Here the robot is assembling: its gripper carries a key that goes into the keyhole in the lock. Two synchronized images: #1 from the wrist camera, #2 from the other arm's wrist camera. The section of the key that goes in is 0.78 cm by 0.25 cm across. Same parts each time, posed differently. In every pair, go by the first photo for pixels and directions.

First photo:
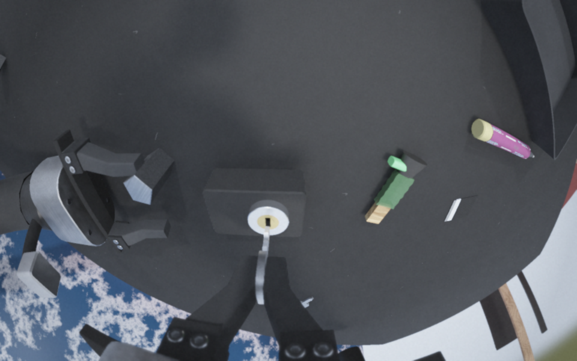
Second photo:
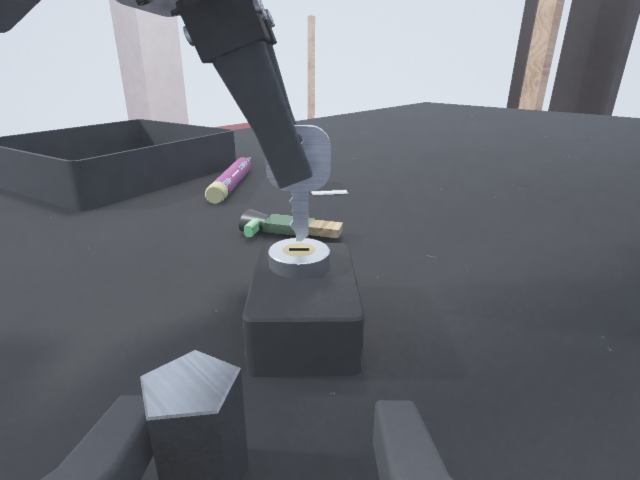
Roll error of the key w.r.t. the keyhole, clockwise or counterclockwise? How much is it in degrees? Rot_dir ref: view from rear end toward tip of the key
0 degrees
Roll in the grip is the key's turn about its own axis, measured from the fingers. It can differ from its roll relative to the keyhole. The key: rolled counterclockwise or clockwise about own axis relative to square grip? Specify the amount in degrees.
0 degrees
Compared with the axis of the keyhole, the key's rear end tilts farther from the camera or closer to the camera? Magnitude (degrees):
0 degrees
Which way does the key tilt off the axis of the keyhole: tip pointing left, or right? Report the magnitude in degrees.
0 degrees
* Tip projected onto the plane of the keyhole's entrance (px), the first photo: [267, 222]

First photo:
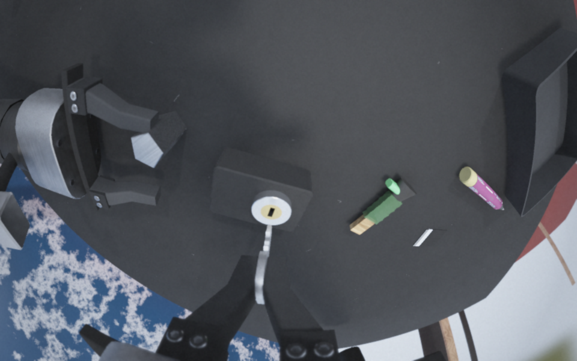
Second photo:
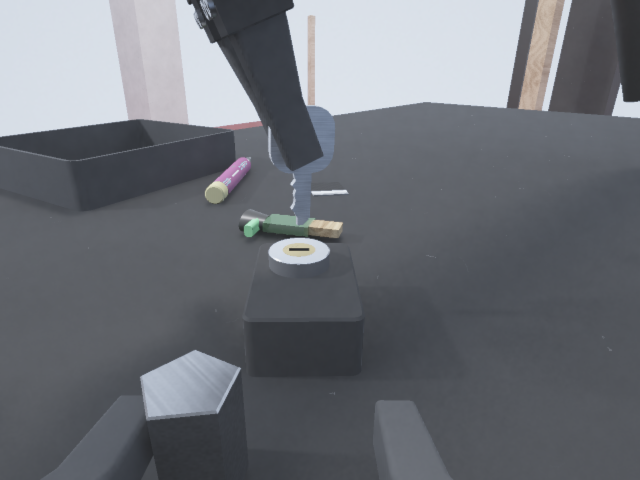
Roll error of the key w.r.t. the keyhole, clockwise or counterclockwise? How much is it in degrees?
17 degrees counterclockwise
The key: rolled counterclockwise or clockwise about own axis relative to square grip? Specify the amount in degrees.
0 degrees
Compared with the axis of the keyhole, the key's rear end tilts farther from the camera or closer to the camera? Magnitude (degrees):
2 degrees farther
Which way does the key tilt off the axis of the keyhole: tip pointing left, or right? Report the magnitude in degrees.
1 degree right
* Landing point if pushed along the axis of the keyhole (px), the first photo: [271, 212]
